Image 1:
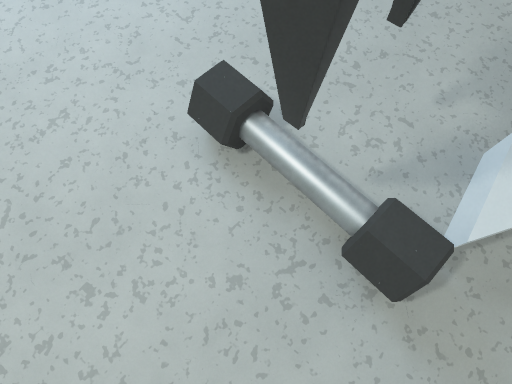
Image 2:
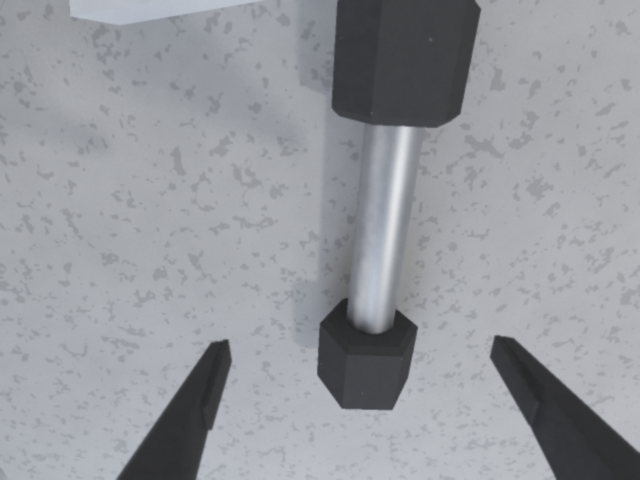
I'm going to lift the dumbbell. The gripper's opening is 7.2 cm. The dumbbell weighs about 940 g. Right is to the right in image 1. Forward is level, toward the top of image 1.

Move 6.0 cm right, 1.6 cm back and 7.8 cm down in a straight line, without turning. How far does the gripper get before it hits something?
About 8.2 cm
